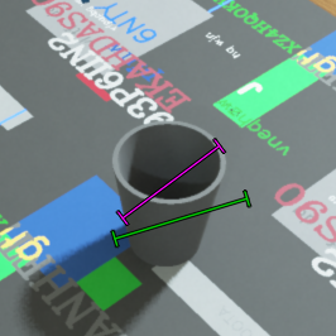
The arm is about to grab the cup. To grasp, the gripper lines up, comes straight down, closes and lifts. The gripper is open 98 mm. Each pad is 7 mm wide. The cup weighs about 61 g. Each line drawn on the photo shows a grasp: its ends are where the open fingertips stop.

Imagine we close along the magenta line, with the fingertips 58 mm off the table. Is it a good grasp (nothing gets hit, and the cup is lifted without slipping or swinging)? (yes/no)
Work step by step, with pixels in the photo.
Open fingertips: (122, 218) and (219, 146)
Way in: clear.
The fingers overlap it by 27 mm from their tips.
Width at the pads: 76 mm
Once gripped, the pads press on it head-on.
Weight: about 61 g
Center of mass: (166, 202), 2 mm horizontally from the middle of where it's gripped
The pads can hold that.
Answer: yes
